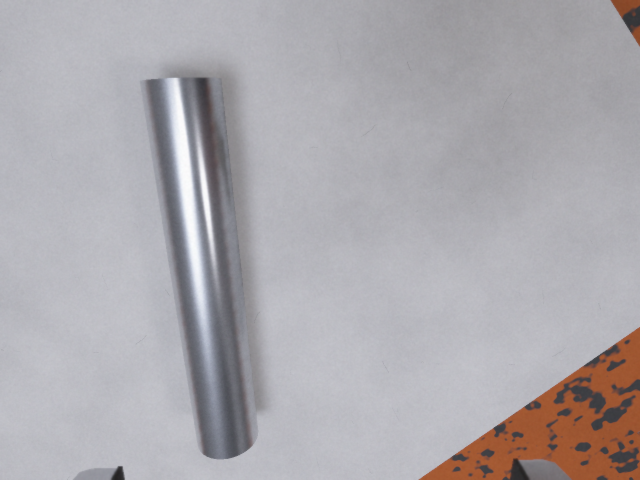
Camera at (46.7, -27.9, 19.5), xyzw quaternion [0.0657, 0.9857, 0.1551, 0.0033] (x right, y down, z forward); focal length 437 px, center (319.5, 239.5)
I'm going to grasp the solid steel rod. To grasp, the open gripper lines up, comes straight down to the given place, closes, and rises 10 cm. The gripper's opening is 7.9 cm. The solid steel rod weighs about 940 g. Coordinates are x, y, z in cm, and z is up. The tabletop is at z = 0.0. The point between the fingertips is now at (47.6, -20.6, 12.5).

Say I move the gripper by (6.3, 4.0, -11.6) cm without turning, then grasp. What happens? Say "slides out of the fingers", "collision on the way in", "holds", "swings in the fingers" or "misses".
swings in the fingers

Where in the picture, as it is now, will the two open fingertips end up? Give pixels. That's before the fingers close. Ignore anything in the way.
(118, 359) and (280, 356)

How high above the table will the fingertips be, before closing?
0.9 cm

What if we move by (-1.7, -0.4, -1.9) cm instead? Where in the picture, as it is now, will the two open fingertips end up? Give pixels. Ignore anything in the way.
(220, 389) and (545, 384)

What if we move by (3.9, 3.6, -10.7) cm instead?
(158, 357) and (327, 354)

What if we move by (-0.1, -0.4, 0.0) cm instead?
(123, 460) and (514, 452)
